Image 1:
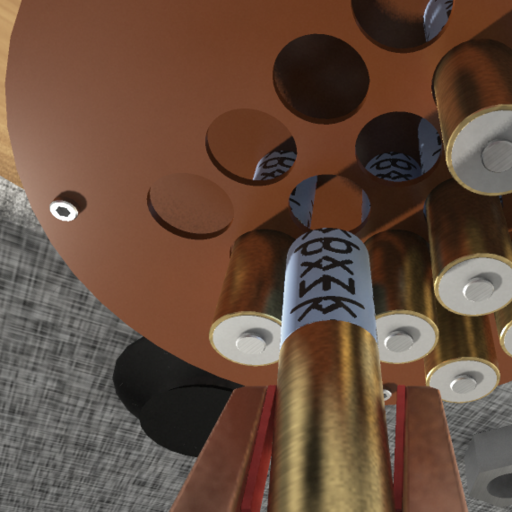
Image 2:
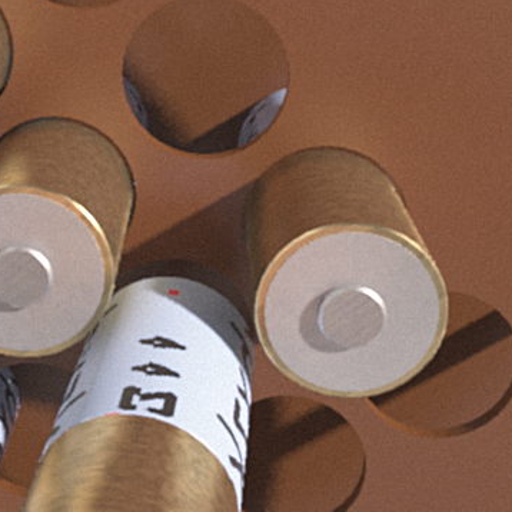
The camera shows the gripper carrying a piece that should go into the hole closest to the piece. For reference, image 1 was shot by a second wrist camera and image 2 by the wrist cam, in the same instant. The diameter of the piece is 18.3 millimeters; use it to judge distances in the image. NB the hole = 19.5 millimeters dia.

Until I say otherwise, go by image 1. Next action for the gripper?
Swing the piece's tail end 4° to the left and 4° away from the viewer, pivoting on its tip. Shift the piece 0.1 cm to the left and 0.4 cm toward the viewer. Then push it straight in.

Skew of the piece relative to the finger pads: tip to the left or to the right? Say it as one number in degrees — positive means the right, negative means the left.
-8
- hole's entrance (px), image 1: [329, 208]
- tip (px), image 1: [328, 260]
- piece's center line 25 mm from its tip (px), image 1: [329, 340]
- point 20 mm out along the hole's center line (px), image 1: [323, 265]
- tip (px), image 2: [171, 350]
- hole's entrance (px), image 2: [174, 333]
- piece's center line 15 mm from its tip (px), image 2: [154, 421]
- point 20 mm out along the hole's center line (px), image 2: [168, 408]
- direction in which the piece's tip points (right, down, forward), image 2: [0.19, -0.32, 0.93]
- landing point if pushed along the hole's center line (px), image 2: [174, 303]
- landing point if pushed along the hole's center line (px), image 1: [331, 221]

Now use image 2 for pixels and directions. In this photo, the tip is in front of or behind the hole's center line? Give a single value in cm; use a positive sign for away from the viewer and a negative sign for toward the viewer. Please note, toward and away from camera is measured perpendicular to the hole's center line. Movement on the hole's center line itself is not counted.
-0.4
